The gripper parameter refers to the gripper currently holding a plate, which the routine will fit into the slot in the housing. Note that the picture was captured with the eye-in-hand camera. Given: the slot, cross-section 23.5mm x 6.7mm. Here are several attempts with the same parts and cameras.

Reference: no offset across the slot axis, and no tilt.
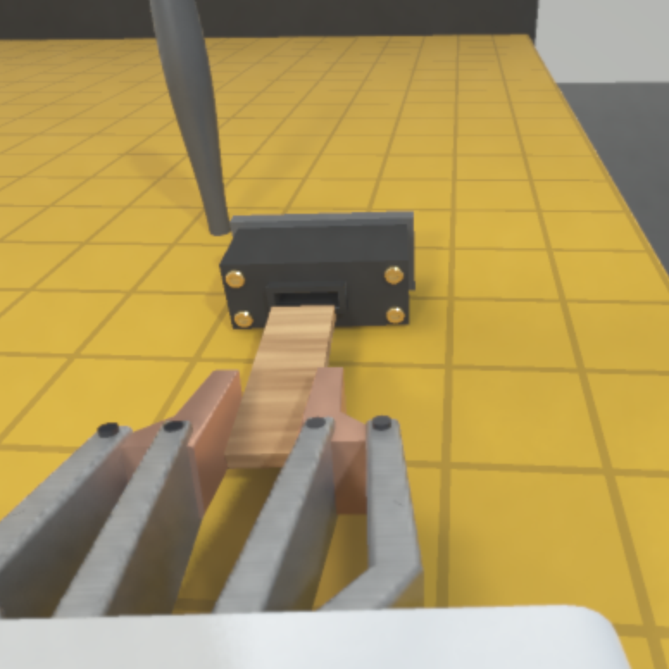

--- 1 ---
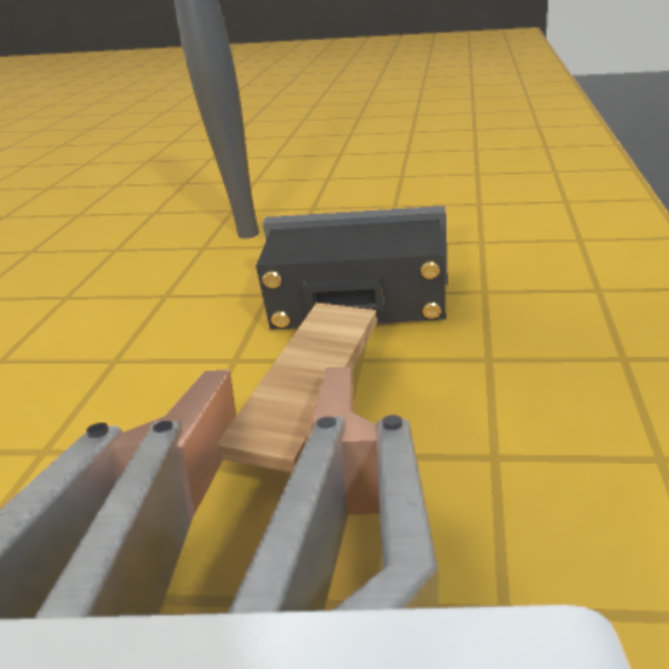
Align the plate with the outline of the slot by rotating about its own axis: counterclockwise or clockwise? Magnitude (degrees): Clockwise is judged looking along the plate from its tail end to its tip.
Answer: 2.3° counterclockwise
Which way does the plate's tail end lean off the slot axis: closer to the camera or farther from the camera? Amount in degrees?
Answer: 3.7° farther
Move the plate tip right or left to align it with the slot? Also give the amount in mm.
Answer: 1.8 mm left
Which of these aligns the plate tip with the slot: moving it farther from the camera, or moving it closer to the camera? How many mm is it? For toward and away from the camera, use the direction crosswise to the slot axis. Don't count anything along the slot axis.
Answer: 0.7 mm farther
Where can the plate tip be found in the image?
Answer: (346, 312)
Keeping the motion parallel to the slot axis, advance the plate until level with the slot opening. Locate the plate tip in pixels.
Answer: (348, 298)
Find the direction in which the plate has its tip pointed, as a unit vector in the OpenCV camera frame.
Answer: [0.25, -0.54, 0.80]
